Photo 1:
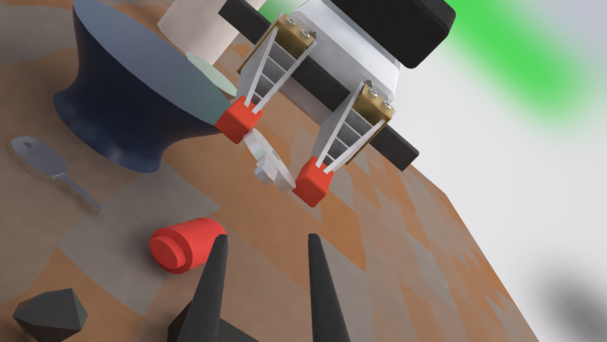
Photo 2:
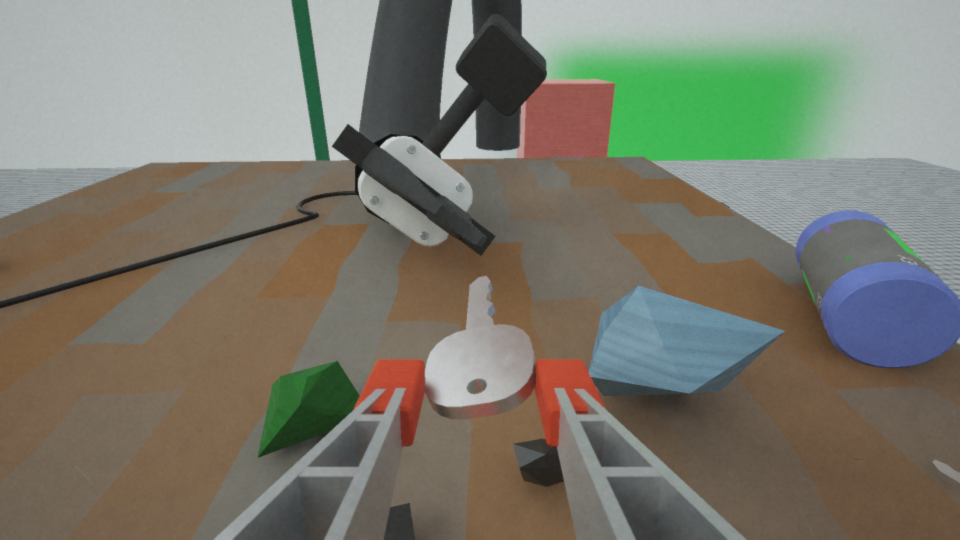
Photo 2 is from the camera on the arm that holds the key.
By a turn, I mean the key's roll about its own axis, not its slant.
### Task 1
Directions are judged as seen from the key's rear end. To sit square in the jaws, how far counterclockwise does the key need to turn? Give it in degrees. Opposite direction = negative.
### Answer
-14
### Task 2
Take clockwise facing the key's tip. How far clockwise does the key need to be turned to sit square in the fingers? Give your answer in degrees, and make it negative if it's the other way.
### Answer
-14
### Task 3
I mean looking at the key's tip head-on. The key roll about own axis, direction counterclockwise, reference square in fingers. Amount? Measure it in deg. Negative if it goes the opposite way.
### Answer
-14
